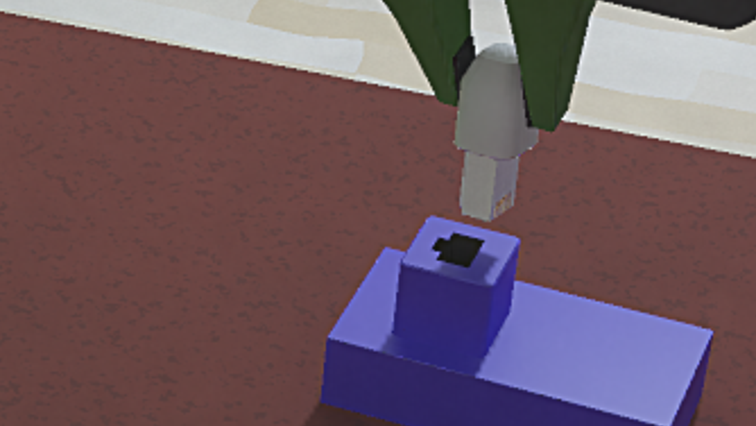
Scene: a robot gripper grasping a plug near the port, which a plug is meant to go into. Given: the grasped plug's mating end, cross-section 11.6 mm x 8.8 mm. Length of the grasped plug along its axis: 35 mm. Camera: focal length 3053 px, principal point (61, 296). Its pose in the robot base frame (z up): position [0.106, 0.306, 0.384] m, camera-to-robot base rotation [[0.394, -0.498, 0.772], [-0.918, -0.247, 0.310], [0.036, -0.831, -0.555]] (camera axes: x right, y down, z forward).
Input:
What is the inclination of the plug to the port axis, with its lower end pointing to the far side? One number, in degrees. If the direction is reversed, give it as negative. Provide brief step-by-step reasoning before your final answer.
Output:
If it were straight, the plug would be seen about 59° from end-on
It's seen about 68° from end-on
Its tail end leans 68 - 59 = 9° to the far side, so its lower end points to the near side
Answer: -9
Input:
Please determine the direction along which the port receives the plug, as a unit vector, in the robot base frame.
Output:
[0.00, 0.00, -1.00]
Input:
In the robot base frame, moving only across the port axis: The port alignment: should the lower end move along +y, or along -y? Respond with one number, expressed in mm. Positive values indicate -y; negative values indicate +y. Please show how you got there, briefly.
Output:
Move right ≈ -4.5 mm, along [0.22, -0.97, 0.00]
Move to the far side ≈ -2.6 mm, along [0.97, 0.22, 0.00]
y: -4.5 × -0.97 + -2.6 × 0.22 = 3.8 mm
Answer: -3.8
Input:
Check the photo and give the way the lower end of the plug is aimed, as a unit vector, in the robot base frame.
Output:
[-0.15, -0.05, -0.99]
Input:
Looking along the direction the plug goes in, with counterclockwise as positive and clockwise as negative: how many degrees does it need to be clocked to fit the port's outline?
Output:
10°
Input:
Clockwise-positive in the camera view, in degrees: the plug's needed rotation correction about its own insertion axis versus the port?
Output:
-10°
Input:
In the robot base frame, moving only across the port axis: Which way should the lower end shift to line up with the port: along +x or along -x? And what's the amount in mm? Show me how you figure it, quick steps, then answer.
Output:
Move right ≈ -4.5 mm, along [0.22, -0.97, 0.00]
Move to the far side ≈ -2.6 mm, along [0.97, 0.22, 0.00]
x: -4.5 × 0.22 + -2.6 × 0.97 = -3.5 mm
Answer: 3.5 mm -x
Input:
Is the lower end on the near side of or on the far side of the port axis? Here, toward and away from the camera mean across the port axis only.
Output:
Far side
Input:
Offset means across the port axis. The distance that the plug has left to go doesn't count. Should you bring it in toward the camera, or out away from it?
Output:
In toward the camera
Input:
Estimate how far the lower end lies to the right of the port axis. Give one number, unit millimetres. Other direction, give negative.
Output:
+4.5
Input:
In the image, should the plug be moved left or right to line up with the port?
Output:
Left
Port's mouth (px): (460, 250)
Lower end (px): (487, 210)
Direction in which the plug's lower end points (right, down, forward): [-0.05, 0.91, 0.42]
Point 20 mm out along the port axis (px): (471, 169)
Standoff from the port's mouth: 9.0 mm
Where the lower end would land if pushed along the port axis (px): (482, 246)
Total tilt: 9 degrees
